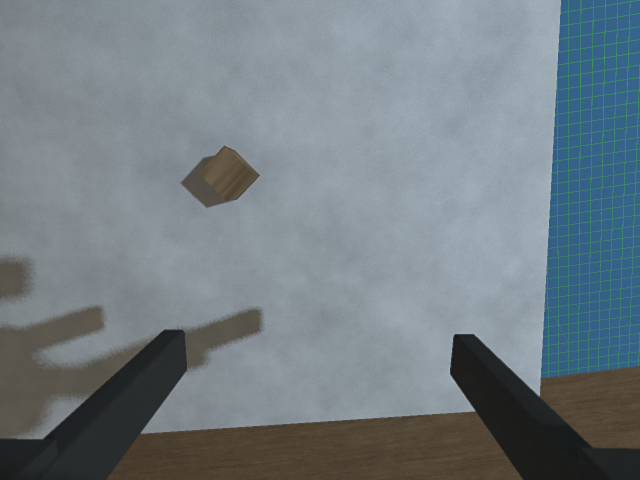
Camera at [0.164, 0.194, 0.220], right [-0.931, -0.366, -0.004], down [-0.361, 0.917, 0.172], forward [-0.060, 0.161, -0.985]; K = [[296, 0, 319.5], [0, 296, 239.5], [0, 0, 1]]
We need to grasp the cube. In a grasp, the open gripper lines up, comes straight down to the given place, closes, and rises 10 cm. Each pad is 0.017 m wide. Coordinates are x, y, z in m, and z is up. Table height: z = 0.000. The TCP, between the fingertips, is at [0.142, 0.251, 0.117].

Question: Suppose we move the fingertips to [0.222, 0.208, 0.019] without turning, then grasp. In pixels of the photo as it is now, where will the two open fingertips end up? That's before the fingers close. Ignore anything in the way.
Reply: [156, 175] and [307, 177]

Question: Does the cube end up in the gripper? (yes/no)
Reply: yes

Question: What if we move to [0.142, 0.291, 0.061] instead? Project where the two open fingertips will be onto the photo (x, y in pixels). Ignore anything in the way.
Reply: [208, 357] and [380, 360]
